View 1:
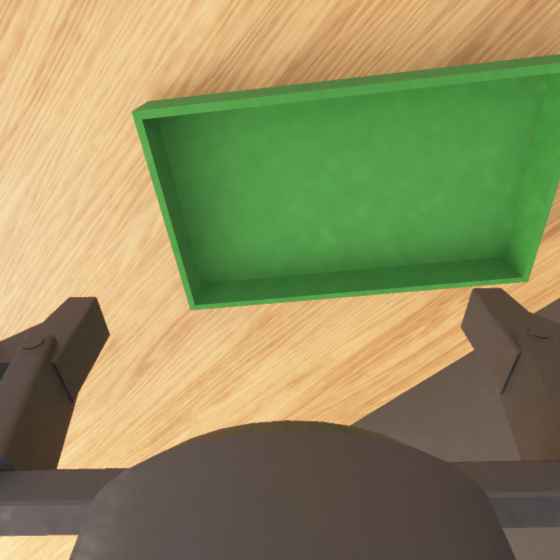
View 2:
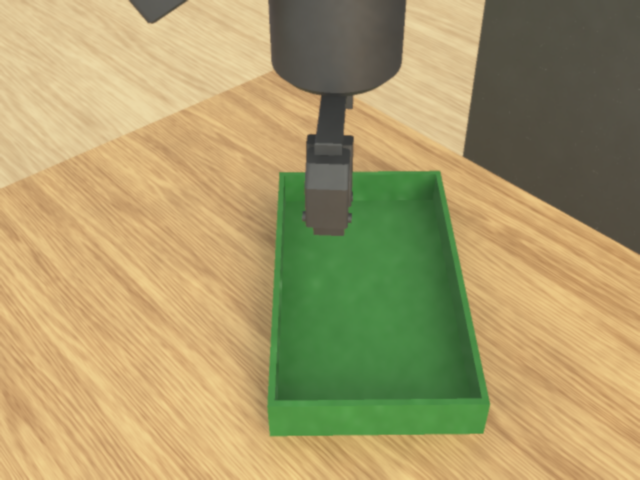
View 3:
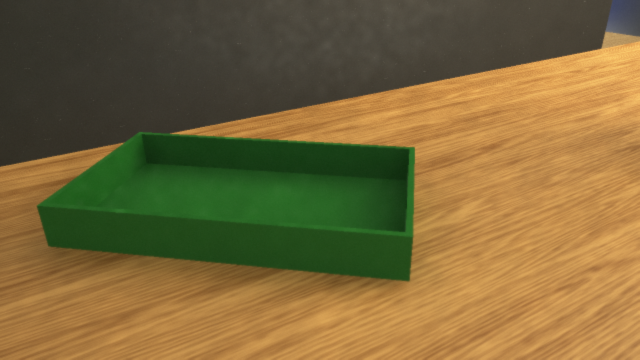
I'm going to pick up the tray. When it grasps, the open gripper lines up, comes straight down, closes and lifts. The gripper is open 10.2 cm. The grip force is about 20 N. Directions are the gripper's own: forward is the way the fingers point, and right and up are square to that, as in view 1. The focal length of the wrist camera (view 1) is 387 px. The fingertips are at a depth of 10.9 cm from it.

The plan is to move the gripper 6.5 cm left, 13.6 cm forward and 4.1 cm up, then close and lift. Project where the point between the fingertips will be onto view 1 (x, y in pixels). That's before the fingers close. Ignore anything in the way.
(153, 88)

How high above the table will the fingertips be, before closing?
0.9 cm

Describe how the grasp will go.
A finger hits the tray on the way in.

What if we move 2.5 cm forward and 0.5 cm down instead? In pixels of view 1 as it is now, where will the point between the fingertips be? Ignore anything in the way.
(283, 278)

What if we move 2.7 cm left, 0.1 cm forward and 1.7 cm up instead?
(178, 259)
